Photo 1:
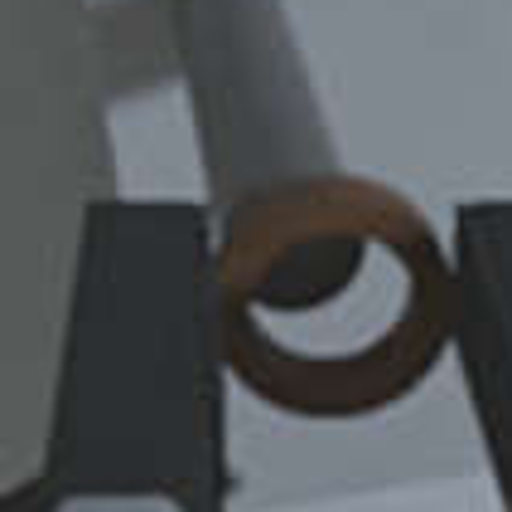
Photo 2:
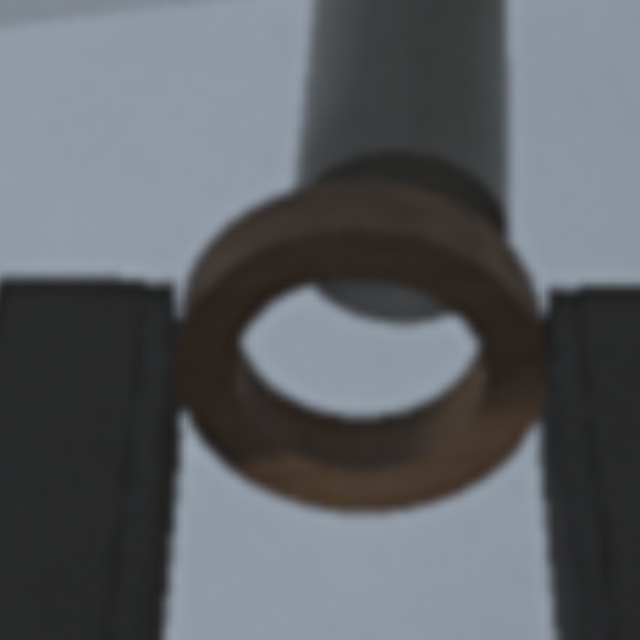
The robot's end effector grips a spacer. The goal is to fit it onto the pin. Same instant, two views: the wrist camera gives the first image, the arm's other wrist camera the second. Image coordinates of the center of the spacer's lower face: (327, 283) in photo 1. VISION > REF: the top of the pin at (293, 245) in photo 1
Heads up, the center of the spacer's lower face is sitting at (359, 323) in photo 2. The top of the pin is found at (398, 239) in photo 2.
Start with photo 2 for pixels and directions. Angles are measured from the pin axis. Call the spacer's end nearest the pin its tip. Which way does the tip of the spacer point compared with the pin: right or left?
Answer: Left
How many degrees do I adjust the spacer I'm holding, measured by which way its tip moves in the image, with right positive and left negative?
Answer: 2°
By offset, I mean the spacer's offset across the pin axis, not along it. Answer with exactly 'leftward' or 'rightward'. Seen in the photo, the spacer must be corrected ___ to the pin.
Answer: rightward
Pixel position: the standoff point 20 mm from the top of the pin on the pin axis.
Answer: (386, 511)
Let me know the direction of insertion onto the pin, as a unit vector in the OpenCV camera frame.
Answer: [0.14, -0.55, 0.83]
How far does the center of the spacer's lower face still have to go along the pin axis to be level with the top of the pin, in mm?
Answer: 6.9 mm
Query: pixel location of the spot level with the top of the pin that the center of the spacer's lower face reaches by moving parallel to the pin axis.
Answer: (364, 237)
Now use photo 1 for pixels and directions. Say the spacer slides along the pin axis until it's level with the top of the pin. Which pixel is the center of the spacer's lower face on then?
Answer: (316, 245)
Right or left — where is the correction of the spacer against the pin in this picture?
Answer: Left
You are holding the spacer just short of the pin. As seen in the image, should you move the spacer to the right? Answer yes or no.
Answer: No
